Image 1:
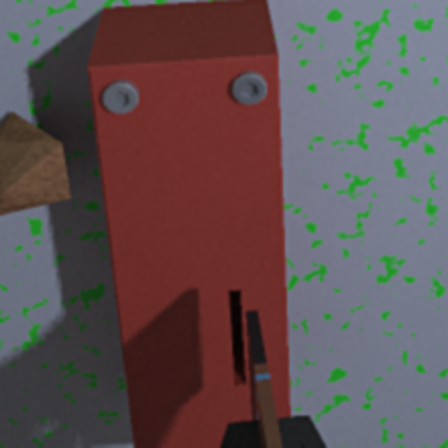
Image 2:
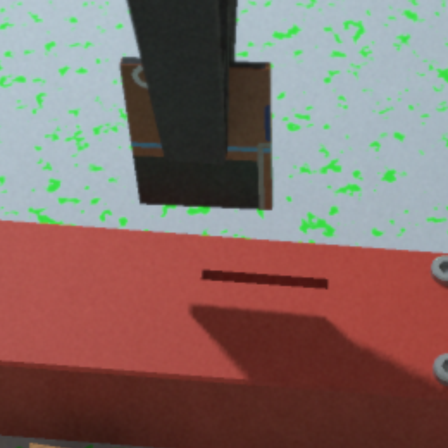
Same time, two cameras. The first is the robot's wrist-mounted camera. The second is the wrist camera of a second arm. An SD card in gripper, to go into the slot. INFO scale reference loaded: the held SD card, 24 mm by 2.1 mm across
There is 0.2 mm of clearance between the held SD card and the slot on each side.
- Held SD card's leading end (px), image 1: [254, 365]
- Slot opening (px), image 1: [237, 338]
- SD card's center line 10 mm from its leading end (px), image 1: [261, 412]
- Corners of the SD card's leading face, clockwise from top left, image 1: [245, 310], [257, 308], [263, 418], [251, 420]
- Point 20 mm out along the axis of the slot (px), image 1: [242, 425]
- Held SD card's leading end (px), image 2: [206, 203]
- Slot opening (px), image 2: [264, 279]
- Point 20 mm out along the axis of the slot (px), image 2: [266, 211]
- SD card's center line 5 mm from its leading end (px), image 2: [205, 184]
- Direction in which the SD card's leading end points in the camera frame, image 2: [0.01, 0.68, 0.74]
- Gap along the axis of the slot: 18 mm
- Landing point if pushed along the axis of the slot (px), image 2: [208, 263]
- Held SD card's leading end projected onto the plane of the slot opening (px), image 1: [248, 293]

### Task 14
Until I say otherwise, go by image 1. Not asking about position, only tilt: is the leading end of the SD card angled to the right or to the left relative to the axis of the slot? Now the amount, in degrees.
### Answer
3.4° left

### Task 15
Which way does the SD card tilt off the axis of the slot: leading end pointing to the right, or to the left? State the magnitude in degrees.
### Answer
3.4° left

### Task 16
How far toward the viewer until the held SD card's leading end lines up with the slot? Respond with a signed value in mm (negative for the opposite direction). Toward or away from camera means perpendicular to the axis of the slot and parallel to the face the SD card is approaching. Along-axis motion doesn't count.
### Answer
-11

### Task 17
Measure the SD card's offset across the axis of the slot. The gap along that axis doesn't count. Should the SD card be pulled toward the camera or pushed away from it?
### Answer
pushed

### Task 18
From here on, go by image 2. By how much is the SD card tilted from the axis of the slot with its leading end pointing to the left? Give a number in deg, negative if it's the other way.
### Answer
-2.0

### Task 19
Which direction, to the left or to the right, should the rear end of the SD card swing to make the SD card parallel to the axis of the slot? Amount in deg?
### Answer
2.0° right

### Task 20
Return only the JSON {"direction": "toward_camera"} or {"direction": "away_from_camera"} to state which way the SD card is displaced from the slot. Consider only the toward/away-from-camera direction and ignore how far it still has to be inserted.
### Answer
{"direction": "away_from_camera"}

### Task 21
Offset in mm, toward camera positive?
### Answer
-4 mm
